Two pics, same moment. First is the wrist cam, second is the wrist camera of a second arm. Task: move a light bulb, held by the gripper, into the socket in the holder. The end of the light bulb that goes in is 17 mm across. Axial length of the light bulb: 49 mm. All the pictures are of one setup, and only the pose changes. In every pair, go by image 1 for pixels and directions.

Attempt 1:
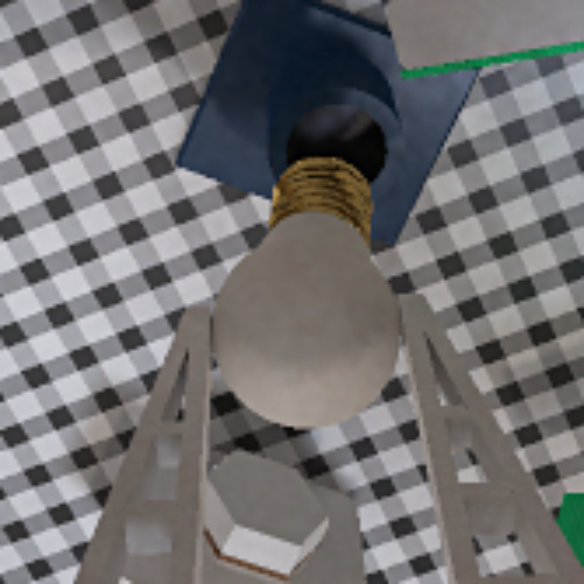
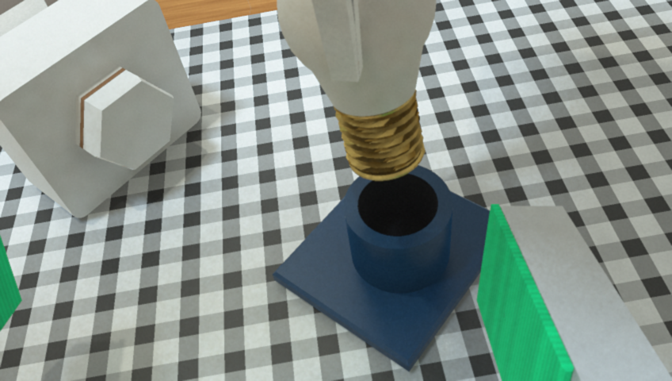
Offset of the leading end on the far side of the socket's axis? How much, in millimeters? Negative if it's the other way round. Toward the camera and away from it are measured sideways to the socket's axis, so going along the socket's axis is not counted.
2
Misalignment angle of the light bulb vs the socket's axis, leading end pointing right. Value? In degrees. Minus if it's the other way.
8
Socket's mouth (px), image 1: (336, 151)
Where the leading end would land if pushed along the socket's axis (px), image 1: (320, 165)

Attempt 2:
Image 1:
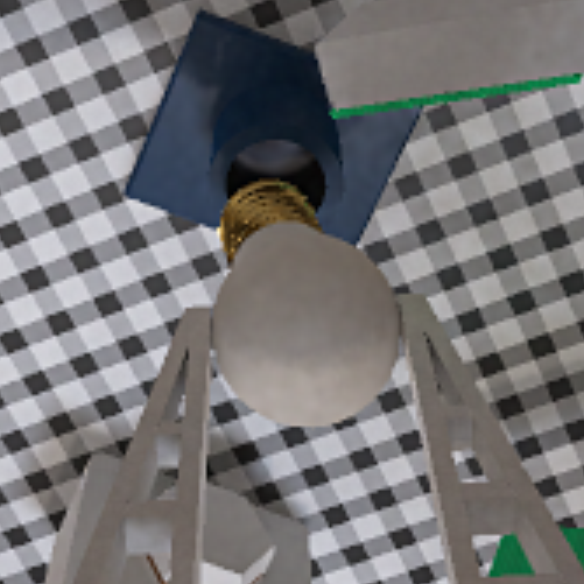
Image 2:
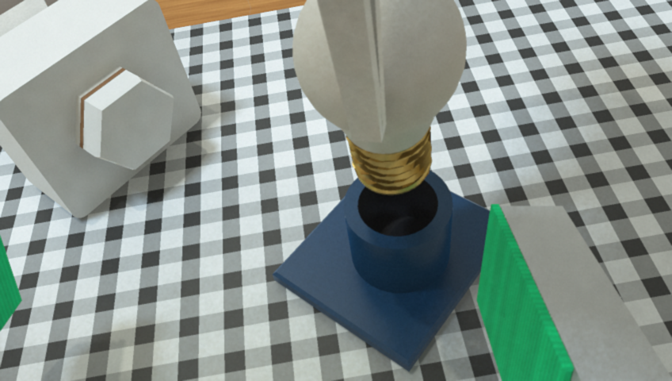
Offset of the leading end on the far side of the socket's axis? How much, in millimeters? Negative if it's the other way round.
1
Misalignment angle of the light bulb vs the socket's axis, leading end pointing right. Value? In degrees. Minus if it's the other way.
-10
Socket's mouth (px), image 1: (275, 186)
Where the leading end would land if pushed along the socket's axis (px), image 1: (266, 191)

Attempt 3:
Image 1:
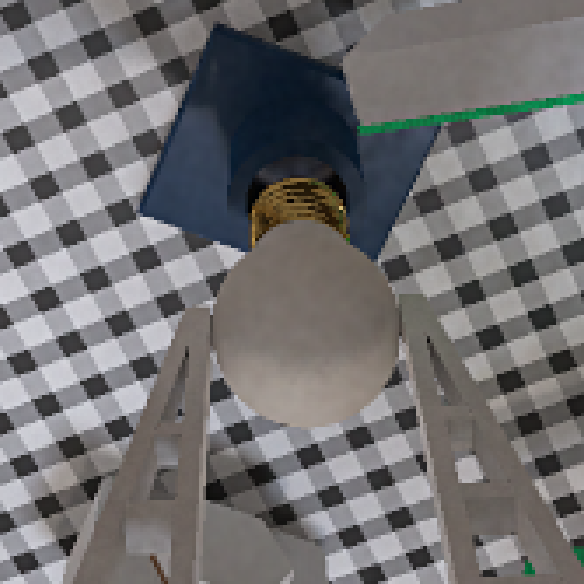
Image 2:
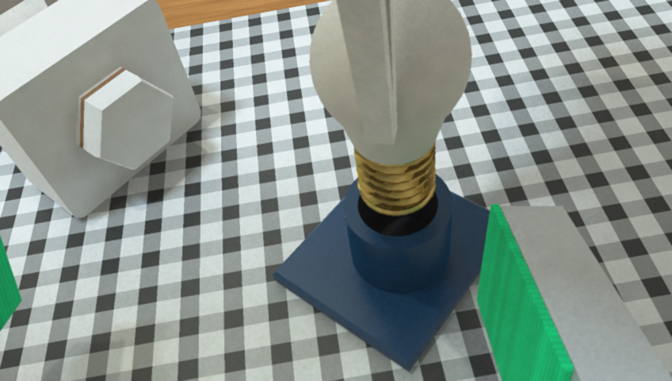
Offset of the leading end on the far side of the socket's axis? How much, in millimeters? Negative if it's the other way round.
0
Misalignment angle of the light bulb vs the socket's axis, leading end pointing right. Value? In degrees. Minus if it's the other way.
0
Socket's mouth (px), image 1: (297, 203)
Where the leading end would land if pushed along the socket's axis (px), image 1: (297, 203)

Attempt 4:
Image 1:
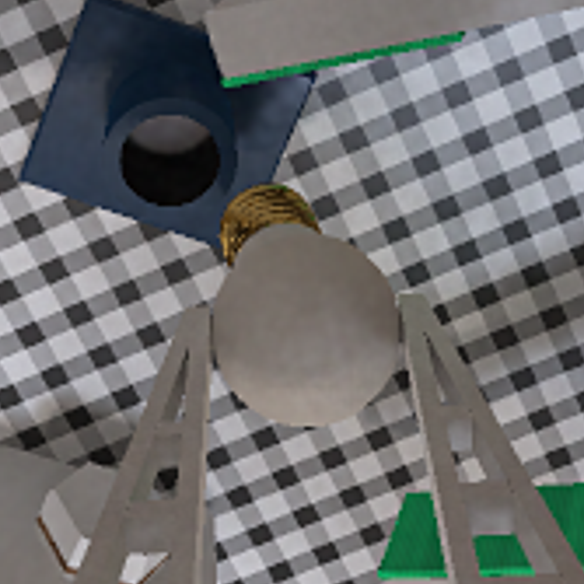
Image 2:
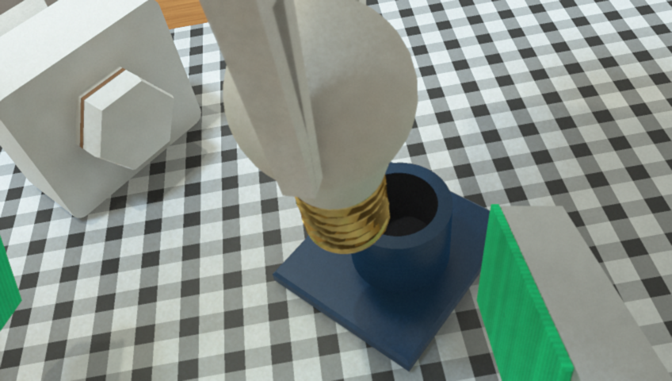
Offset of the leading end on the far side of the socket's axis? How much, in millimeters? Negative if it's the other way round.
7
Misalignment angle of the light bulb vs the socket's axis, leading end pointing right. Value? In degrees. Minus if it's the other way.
-6
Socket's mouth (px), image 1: (169, 161)
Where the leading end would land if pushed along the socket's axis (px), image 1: (260, 188)

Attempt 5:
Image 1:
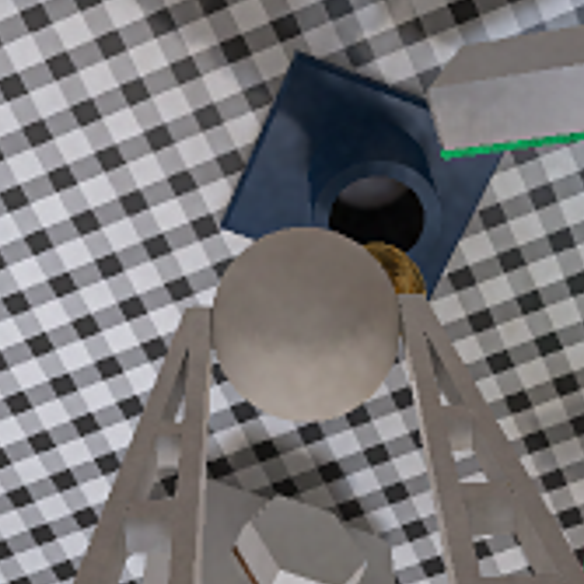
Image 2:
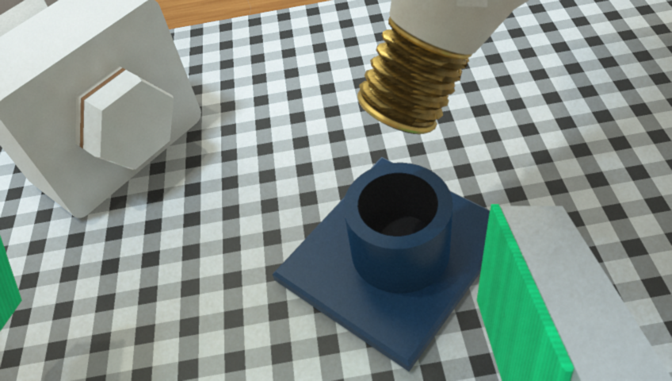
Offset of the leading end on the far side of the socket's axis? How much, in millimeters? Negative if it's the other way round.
0
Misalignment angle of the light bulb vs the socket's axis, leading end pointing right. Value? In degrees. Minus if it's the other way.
19
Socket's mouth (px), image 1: (377, 219)
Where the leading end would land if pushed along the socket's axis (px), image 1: (367, 219)
